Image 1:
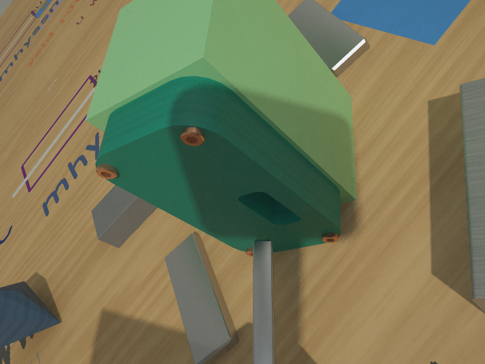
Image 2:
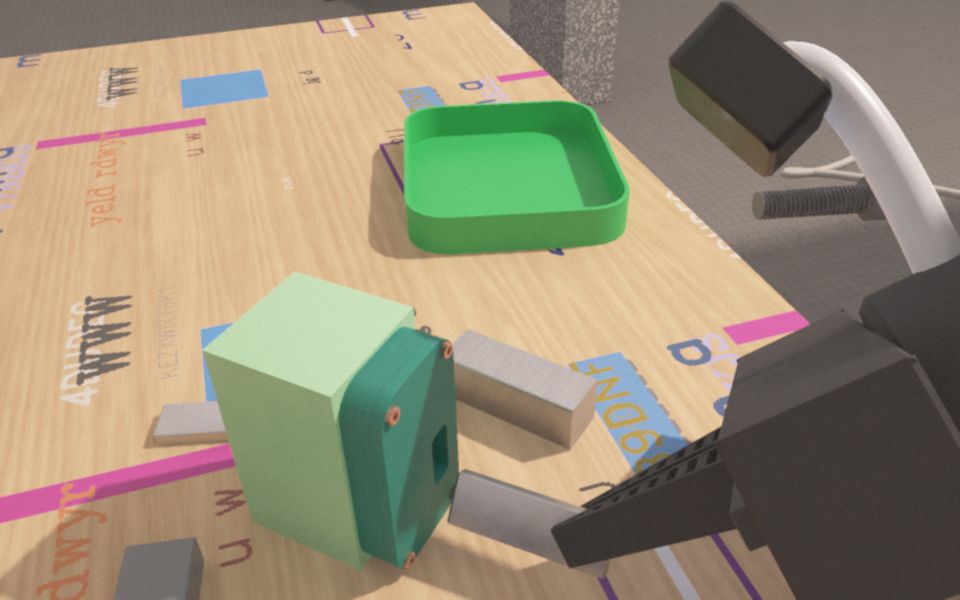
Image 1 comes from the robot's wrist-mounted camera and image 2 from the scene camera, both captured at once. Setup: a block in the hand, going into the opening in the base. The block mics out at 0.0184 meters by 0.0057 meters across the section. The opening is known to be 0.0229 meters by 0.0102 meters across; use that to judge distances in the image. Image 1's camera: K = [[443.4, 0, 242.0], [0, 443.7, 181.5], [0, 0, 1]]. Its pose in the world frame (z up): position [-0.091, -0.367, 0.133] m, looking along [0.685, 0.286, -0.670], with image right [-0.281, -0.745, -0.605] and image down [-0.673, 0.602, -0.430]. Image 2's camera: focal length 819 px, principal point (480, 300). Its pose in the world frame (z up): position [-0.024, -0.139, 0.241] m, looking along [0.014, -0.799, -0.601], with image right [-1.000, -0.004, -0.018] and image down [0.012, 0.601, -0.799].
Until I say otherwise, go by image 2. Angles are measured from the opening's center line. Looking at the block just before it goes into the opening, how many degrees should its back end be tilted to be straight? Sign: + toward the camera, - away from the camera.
+3°

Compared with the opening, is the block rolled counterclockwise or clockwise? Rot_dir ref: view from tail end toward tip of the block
Clockwise

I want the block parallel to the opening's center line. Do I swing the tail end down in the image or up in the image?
Down

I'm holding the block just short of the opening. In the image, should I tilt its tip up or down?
Up
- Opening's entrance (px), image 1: (270, 209)
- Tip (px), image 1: (263, 249)
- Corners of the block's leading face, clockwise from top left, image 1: (255, 239), (269, 239), (271, 259), (258, 259)
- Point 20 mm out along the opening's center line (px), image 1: (266, 273)
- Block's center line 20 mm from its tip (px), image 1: (264, 313)
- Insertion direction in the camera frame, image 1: [0.08, -0.87, 0.49]
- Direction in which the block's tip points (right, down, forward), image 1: [0.01, -0.86, 0.50]
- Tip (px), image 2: (454, 495)
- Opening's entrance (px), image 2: (440, 455)
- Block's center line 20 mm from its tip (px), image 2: (510, 514)
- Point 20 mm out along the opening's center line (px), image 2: (493, 474)
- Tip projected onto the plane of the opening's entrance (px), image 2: (430, 486)
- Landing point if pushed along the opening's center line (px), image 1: (265, 223)
